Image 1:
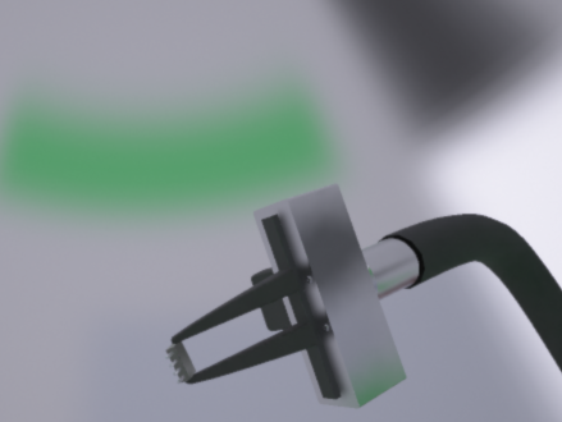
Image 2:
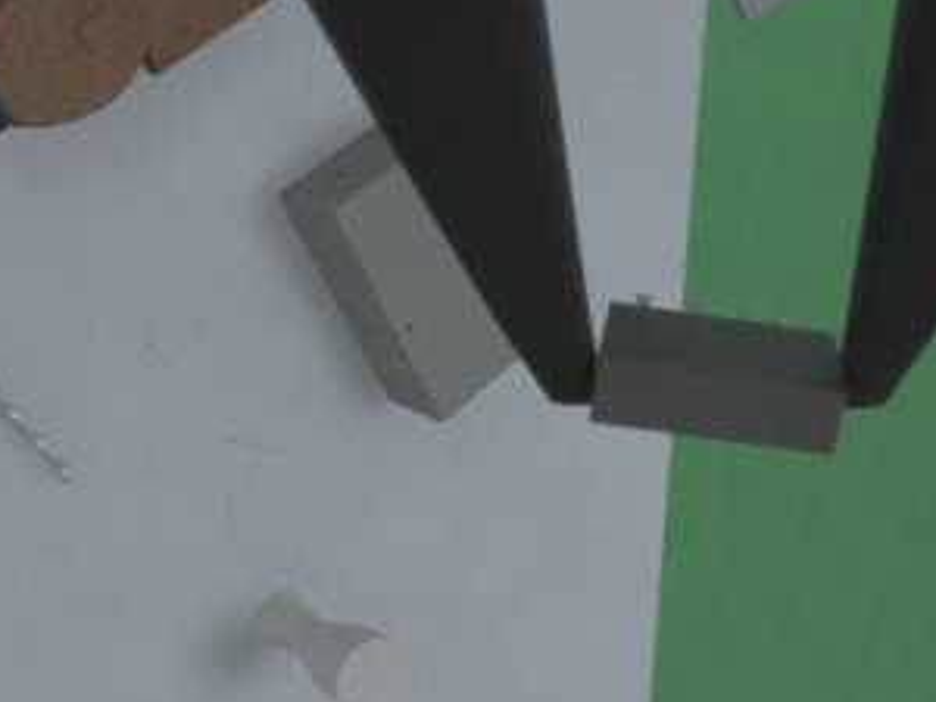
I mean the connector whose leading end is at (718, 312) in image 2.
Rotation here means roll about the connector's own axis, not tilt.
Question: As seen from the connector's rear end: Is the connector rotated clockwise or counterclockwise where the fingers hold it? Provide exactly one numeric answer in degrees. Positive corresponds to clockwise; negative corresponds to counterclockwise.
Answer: +8
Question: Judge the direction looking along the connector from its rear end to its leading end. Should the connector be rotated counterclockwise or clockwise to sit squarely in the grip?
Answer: counterclockwise
